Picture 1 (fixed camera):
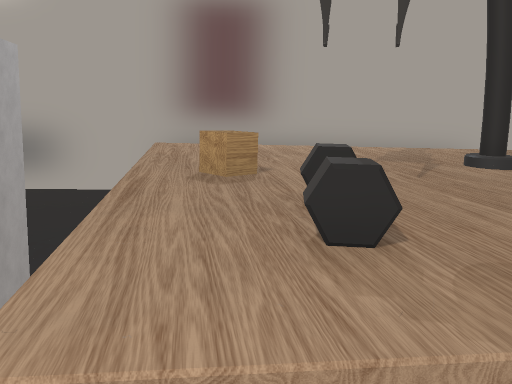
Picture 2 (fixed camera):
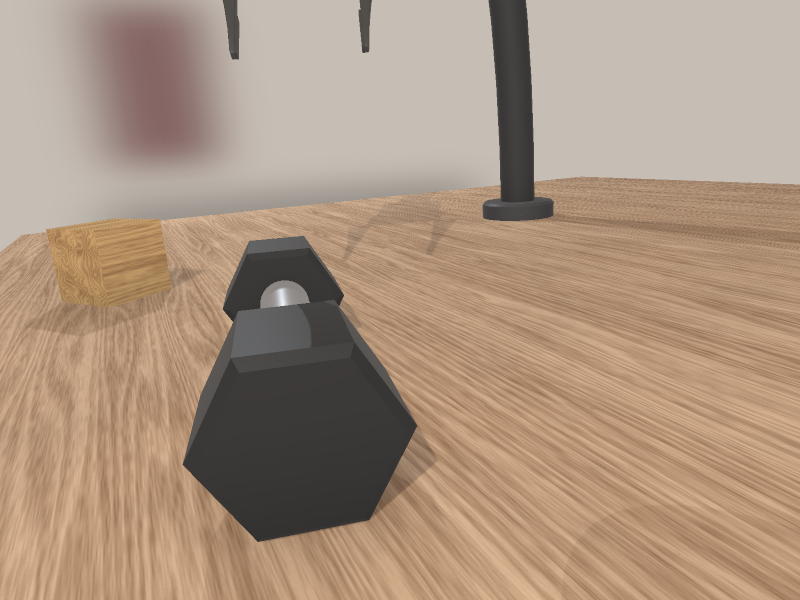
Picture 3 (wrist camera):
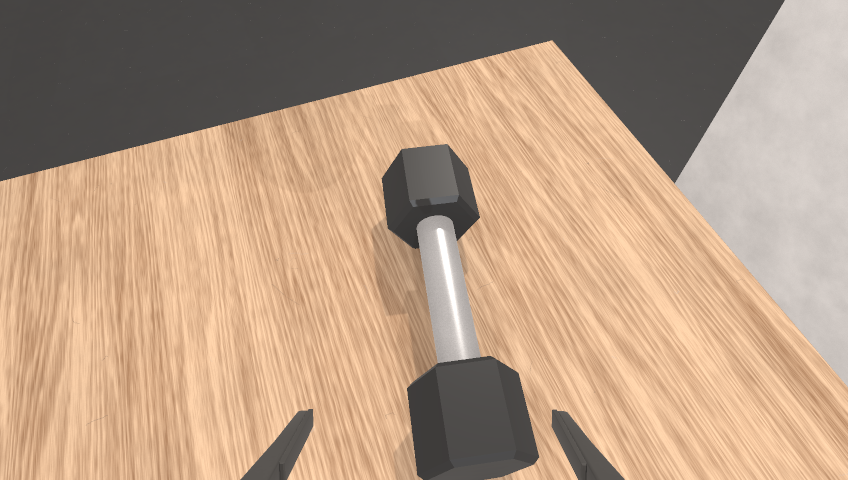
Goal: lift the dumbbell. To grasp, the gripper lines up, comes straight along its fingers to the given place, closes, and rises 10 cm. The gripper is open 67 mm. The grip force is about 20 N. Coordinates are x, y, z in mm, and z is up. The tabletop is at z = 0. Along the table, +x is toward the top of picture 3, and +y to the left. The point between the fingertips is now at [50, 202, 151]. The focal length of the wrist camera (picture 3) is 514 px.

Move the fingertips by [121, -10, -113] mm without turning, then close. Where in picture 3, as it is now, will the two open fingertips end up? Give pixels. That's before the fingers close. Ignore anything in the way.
[390, 261] and [502, 261]

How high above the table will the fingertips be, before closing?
38 mm

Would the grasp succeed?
No.

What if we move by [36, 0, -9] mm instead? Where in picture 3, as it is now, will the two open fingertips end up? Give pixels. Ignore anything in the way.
[331, 314] and [531, 314]

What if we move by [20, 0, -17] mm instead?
[330, 369] and [533, 369]

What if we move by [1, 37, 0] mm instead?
[185, 414] and [421, 415]

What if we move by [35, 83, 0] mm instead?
[69, 308] and [276, 308]
